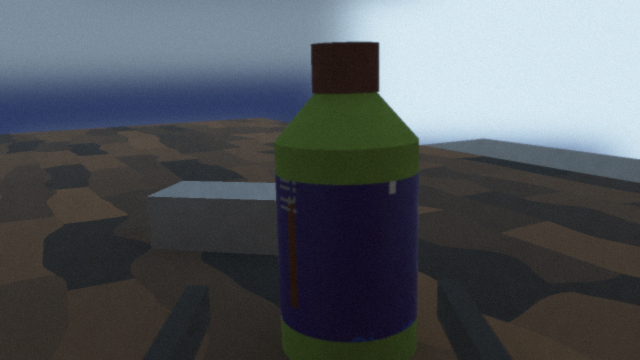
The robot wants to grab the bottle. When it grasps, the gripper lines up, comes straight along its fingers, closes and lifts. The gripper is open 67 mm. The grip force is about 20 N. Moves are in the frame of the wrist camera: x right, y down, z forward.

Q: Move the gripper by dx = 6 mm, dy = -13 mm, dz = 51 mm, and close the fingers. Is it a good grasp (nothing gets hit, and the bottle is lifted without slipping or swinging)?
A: No.

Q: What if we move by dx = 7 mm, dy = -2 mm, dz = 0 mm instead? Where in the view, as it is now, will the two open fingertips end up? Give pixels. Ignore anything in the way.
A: (234, 295) and (460, 289)
